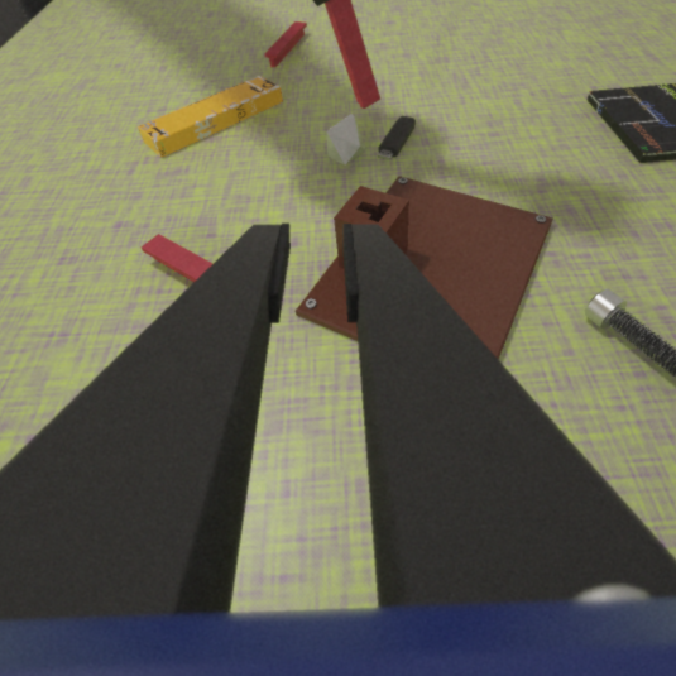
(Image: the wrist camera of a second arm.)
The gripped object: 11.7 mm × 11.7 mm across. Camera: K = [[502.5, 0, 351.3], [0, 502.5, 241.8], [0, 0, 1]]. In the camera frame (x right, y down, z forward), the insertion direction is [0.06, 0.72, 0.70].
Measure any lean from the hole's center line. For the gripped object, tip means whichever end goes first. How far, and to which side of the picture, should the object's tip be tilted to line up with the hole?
15° to the left
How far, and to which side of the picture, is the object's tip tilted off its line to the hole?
15° to the right
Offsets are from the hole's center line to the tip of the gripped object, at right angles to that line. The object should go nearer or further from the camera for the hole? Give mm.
Nearer, 75.8 mm.
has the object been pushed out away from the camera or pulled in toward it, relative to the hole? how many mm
pushed out away from the camera, 75.8 mm
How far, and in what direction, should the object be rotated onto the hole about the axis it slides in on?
26 degrees counterclockwise
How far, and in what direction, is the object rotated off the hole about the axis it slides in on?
26 degrees clockwise
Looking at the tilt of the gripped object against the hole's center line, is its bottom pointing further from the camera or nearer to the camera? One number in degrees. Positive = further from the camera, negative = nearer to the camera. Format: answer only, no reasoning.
-8
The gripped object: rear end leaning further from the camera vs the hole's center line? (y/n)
yes
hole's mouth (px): [371, 208]
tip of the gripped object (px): [366, 103]
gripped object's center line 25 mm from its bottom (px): [352, 58]
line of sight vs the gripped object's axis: 70°
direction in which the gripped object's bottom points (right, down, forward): [0.31, 0.77, 0.55]
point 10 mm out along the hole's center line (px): [371, 191]
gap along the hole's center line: 11.0 mm
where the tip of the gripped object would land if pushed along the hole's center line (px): [367, 120]
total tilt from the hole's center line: 17°
